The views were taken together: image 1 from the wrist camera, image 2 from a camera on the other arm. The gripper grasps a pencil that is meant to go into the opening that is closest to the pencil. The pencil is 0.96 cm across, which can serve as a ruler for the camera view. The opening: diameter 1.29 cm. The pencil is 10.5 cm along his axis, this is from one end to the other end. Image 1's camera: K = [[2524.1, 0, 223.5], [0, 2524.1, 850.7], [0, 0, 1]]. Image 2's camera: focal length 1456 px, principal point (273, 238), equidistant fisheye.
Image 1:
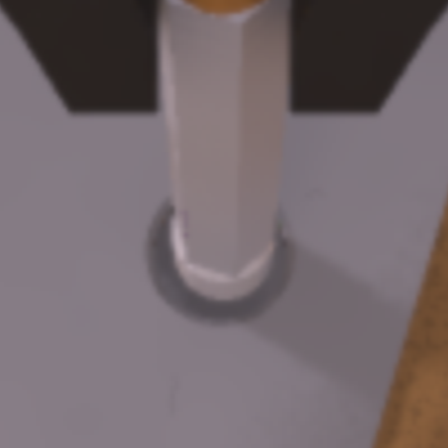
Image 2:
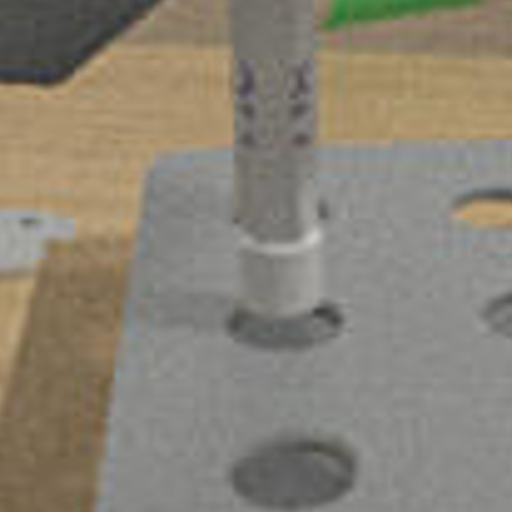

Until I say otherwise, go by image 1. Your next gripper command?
It's lined up and straight, so slide it straight in.
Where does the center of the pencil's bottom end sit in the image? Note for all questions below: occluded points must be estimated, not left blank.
(223, 252)
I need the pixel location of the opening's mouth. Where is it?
(220, 251)
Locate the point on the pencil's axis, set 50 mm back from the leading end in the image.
(223, 110)
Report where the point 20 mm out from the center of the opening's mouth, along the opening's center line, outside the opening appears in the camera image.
(220, 202)
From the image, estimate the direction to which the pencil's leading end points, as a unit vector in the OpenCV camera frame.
[0.00, -0.02, 1.00]
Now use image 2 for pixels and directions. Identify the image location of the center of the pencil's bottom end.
(280, 305)
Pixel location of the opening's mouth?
(284, 320)
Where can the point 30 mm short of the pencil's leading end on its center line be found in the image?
(274, 69)
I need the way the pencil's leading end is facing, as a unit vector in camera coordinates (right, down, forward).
[0.02, 0.89, 0.45]
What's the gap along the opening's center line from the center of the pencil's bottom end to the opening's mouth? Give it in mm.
1.9 mm
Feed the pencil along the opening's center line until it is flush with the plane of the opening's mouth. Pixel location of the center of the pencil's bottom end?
(280, 318)
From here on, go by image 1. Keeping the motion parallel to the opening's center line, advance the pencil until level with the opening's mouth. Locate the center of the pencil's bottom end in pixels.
(223, 256)
